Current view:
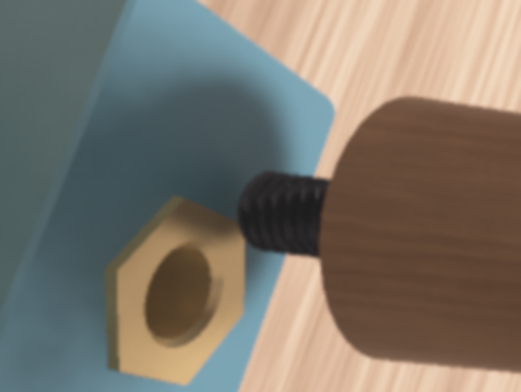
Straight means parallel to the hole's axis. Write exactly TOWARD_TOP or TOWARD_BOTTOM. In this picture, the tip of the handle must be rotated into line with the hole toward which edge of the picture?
TOWARD_TOP
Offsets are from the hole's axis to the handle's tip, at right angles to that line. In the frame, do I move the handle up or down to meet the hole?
down
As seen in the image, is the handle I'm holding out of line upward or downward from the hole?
upward
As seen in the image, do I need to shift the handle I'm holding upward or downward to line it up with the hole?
downward
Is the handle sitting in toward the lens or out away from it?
out
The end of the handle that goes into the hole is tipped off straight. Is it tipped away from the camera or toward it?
away
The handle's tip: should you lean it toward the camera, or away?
toward
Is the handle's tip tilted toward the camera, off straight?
No.
